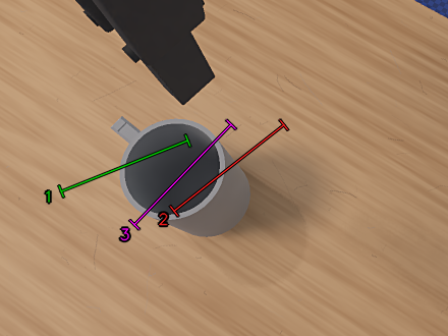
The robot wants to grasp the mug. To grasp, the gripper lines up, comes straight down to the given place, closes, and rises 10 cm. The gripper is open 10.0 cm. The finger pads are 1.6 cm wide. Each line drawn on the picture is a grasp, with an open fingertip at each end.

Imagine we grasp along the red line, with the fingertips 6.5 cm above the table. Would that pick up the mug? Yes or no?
No
